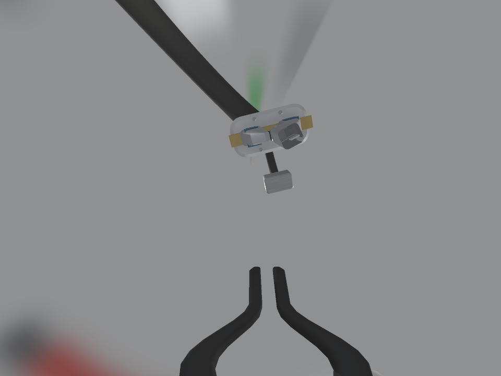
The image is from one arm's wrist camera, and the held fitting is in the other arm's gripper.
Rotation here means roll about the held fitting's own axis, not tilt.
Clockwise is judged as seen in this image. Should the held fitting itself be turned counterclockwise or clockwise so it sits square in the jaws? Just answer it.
clockwise
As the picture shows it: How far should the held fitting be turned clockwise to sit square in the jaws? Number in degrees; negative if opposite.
15
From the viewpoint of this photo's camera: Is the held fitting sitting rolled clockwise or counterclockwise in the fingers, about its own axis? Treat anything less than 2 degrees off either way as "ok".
counterclockwise
